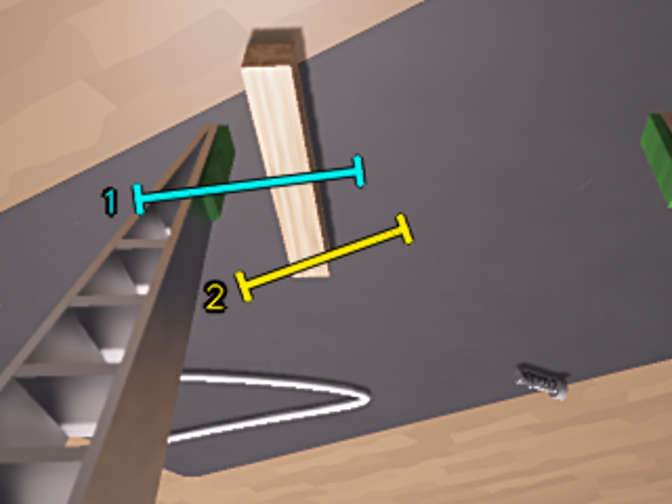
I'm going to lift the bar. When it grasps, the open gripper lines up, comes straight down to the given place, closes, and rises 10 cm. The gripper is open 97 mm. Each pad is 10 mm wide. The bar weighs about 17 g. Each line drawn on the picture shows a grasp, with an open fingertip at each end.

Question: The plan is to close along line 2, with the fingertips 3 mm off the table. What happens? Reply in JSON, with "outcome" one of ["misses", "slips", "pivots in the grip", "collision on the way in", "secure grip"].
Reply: {"outcome": "slips"}
